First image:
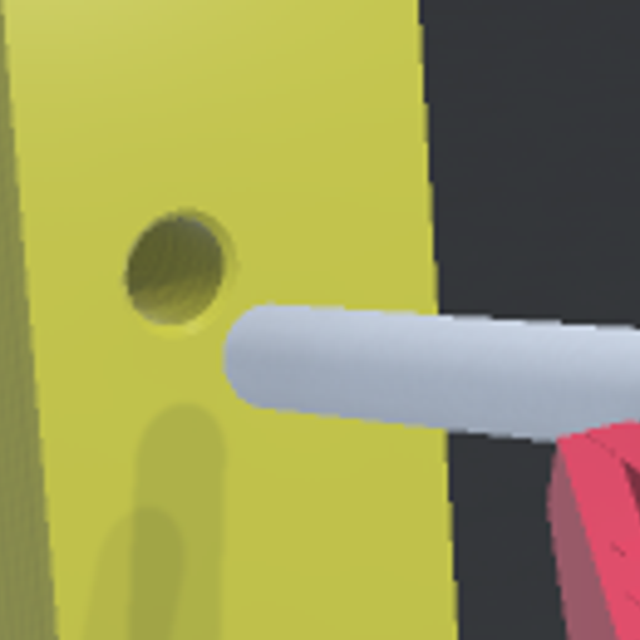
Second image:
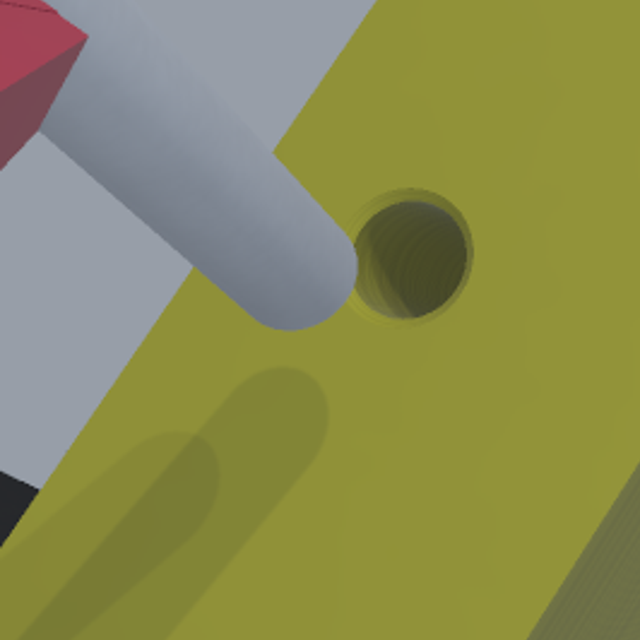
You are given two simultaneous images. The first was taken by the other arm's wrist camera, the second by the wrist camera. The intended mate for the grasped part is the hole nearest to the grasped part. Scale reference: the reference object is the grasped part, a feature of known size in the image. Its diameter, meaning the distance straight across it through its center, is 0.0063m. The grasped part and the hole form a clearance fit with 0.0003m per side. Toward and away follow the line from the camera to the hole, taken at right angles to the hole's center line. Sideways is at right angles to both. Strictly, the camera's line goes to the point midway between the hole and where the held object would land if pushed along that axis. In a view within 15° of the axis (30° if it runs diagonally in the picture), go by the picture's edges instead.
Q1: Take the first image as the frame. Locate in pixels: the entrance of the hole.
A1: (180, 274)
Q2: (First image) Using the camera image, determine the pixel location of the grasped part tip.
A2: (264, 355)
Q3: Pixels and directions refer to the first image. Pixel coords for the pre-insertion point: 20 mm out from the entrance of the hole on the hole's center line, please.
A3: (342, 346)
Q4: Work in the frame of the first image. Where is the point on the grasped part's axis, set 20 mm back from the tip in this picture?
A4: (433, 371)
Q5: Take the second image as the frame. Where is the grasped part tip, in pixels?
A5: (300, 276)
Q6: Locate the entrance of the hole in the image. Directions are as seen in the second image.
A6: (404, 258)
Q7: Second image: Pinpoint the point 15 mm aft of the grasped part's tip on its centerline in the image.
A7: (207, 185)
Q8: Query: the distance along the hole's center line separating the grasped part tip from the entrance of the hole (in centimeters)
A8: 1.0
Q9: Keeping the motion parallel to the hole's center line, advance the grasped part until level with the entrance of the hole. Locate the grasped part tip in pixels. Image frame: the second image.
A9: (375, 300)
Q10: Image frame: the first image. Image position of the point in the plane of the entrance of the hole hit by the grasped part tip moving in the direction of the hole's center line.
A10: (183, 318)
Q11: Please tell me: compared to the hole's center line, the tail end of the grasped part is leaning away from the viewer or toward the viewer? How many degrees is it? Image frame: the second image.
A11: 2.8° toward
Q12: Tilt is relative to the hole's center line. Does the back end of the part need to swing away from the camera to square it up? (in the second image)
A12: Yes
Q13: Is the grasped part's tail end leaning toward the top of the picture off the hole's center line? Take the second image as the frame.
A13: Yes
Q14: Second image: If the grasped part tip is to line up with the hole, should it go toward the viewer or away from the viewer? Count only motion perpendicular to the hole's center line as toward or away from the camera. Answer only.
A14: Toward
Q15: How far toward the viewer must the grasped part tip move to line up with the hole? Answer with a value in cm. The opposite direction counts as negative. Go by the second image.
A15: 0.1
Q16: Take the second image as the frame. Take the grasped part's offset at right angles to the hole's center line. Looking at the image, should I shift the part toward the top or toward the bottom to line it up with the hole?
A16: Shift it toward the top of the image.
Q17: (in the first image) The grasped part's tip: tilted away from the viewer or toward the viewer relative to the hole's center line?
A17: Away
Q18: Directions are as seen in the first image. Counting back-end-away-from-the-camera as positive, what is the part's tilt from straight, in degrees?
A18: -5.5 degrees
